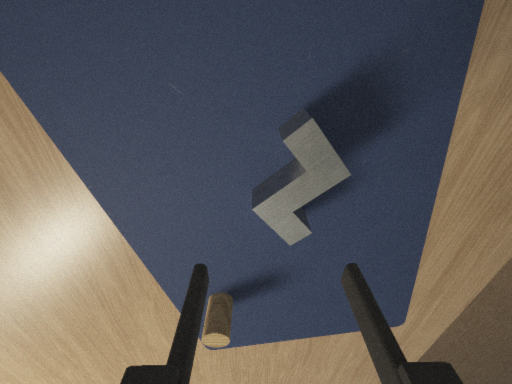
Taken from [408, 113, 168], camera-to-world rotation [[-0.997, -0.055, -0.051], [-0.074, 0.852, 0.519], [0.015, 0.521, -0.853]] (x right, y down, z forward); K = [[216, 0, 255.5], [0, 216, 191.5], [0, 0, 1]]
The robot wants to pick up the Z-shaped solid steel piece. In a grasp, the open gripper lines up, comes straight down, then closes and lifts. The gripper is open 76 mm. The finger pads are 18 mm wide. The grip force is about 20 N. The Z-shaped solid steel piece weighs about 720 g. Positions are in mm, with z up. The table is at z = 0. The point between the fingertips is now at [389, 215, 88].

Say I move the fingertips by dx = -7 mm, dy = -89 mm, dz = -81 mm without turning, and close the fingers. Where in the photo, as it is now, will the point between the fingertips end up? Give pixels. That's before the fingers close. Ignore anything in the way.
[290, 85]

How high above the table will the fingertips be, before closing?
7 mm

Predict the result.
The fingers miss it, and close on air.

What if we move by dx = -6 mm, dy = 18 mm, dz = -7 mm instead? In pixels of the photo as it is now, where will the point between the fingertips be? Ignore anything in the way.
[280, 283]

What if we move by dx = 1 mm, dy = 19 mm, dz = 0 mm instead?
[269, 293]

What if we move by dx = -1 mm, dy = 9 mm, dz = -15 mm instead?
[273, 263]

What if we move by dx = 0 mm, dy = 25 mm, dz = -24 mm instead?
[268, 267]

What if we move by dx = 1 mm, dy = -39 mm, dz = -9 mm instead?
[282, 208]

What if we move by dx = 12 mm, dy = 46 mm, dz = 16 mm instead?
[249, 343]
